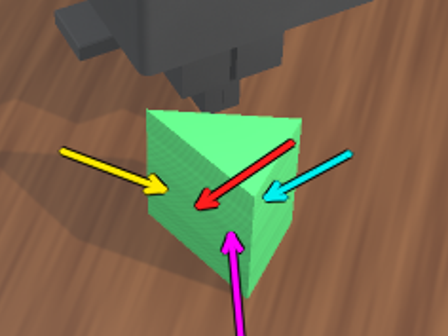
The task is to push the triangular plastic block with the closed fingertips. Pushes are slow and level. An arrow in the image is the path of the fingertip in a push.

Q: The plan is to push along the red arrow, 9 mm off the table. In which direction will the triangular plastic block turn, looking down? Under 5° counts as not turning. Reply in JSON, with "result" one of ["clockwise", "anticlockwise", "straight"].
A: {"result": "anticlockwise"}

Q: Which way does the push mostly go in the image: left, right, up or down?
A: left

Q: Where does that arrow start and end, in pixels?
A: From (291, 142) to (199, 206)
